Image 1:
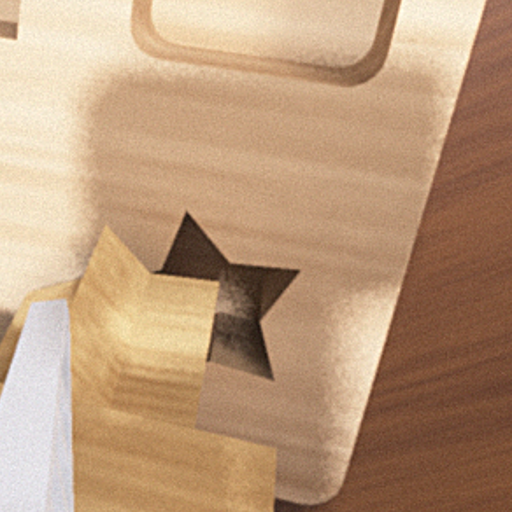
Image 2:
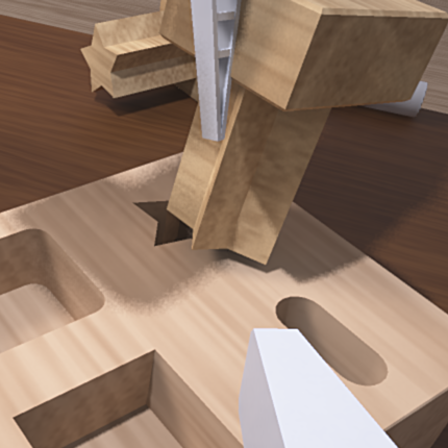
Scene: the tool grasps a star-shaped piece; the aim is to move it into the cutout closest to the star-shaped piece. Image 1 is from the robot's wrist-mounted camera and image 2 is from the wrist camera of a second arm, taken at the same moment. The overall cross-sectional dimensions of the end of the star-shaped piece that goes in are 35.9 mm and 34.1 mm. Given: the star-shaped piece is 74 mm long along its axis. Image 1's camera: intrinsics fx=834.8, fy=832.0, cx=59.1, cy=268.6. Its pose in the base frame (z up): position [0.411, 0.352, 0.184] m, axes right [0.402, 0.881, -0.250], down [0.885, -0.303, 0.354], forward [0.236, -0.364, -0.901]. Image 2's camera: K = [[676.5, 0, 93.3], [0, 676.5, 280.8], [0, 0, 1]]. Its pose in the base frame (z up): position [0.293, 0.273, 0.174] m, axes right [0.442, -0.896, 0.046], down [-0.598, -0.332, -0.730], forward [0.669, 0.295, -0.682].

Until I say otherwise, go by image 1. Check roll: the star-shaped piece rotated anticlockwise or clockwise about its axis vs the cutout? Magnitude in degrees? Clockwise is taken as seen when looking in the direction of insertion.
1 degree clockwise
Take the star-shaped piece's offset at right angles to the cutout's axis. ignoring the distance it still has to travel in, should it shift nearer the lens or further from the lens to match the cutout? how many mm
nearer the lens, 4.4 mm
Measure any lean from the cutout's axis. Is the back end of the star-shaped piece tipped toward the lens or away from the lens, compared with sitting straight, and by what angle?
Away from the lens, 10°
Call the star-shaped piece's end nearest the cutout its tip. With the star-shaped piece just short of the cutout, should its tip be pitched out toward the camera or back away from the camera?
Back away from the camera
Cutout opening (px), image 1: (201, 309)
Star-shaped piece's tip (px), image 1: (125, 314)
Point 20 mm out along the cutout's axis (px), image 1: (189, 358)
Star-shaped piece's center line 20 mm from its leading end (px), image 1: (103, 382)
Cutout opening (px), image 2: (188, 217)
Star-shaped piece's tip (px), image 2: (223, 230)
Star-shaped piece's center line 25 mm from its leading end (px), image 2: (250, 157)
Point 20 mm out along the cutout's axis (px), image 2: (198, 165)
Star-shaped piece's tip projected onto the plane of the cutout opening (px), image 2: (221, 238)
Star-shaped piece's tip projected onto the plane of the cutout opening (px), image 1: (128, 307)
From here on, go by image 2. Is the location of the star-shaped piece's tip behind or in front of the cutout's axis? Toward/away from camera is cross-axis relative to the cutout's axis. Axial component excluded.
In front
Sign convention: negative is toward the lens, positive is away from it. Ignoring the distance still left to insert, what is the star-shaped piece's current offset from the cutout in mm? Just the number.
-7.4
